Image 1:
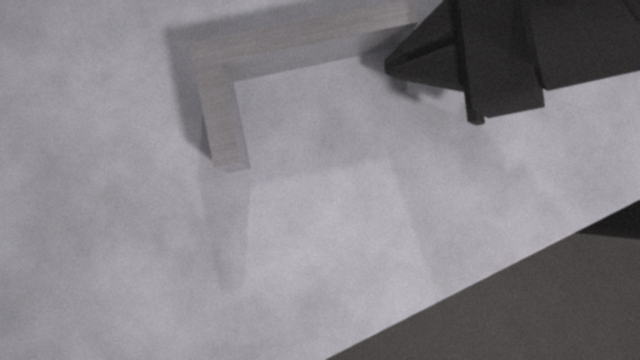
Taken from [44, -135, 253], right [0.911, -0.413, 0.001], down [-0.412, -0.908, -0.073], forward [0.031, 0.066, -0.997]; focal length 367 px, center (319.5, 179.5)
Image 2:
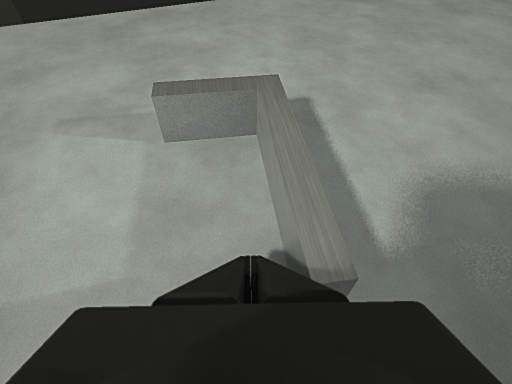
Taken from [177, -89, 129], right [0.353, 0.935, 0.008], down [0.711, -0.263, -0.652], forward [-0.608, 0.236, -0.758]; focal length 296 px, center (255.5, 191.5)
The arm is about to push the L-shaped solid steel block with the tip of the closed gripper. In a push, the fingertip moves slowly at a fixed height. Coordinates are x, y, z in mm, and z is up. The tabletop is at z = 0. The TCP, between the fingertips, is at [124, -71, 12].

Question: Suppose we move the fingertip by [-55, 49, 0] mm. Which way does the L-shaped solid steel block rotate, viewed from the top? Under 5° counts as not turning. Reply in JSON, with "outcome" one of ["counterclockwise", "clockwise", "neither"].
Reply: {"outcome": "counterclockwise"}

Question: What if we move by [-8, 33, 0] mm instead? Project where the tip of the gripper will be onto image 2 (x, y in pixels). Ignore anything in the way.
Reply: [311, 234]

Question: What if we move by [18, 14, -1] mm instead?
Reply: [299, 301]
